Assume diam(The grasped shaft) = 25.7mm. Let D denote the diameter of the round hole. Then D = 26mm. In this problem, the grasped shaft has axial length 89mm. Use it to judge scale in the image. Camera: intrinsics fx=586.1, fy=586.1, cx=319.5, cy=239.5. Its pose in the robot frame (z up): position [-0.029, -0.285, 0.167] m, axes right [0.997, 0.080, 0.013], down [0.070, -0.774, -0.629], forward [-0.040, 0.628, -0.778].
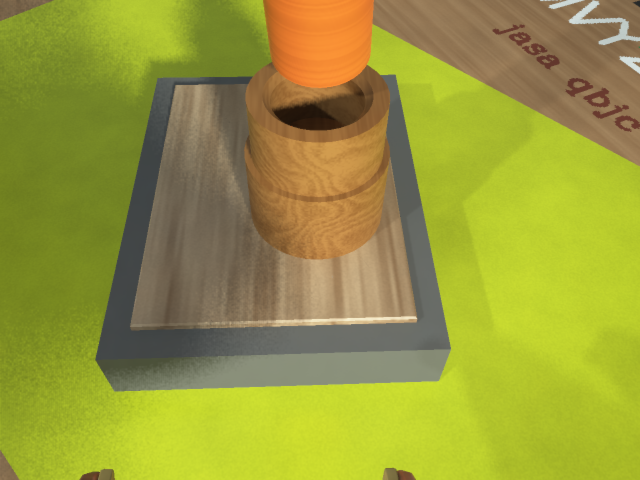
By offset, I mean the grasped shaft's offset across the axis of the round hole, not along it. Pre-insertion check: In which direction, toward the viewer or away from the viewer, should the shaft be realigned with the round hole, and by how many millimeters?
Toward the viewer, 1.8 mm
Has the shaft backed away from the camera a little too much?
Yes
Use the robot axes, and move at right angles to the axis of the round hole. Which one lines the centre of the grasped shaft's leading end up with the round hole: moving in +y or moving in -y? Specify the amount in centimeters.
-y, 0.18 cm
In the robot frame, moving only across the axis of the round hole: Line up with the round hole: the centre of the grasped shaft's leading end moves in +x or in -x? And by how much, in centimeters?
-x, 0.04 cm
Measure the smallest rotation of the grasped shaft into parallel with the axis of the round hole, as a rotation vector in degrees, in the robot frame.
[-11, 2, 0]
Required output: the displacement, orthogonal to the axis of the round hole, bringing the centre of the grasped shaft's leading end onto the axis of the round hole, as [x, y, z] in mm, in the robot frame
[-0.4, -1.8, 0.0]
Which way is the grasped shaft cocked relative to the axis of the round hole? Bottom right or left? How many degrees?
Right, 2 degrees
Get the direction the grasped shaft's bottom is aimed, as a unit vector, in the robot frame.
[0.03, 0.18, -0.98]
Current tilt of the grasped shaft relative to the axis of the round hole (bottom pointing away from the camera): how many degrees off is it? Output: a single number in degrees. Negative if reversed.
10
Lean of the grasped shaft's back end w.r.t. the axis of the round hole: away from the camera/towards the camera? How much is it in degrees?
Towards, 10 degrees
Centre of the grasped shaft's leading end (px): (320, 49)
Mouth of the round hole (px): (317, 93)
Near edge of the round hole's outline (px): (317, 125)
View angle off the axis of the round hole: 53 degrees
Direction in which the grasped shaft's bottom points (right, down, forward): [0.03, 0.48, 0.88]
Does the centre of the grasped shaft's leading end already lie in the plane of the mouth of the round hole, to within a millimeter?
No
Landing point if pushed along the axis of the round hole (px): (319, 89)
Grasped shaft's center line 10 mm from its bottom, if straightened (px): (321, 13)
